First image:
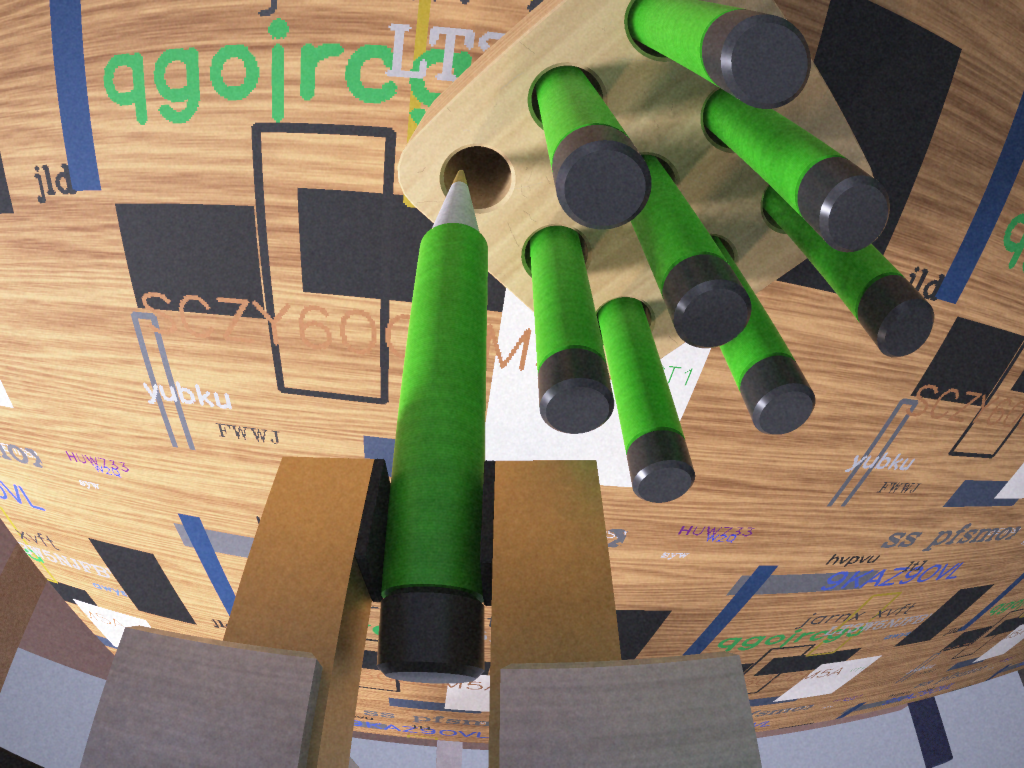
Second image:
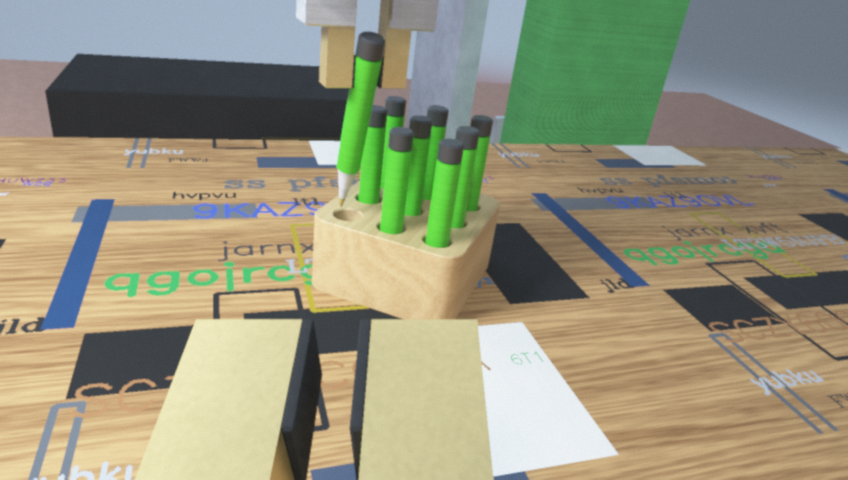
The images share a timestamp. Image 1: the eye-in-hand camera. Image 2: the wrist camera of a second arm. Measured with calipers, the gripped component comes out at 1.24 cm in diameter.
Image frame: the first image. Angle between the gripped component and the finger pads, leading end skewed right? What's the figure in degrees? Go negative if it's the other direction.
-1
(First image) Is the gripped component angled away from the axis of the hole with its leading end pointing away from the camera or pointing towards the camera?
towards
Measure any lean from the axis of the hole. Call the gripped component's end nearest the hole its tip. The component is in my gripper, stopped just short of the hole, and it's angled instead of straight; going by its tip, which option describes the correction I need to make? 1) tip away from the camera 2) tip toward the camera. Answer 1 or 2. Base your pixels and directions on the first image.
1
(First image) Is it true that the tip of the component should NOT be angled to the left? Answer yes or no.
yes
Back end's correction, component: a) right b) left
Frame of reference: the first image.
b
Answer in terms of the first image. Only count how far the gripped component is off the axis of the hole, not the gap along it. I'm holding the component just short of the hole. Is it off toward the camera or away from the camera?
It's off toward the camera.
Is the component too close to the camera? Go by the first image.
Yes.
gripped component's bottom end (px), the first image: [461, 172]
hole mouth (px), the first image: [477, 179]
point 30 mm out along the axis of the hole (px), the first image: [468, 235]
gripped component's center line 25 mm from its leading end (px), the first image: [454, 245]
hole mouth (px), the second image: [347, 214]
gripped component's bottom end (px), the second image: [340, 206]
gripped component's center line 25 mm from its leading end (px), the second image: [347, 169]
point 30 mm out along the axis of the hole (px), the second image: [351, 163]
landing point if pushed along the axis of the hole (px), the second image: [340, 212]
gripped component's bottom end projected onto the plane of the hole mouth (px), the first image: [462, 166]
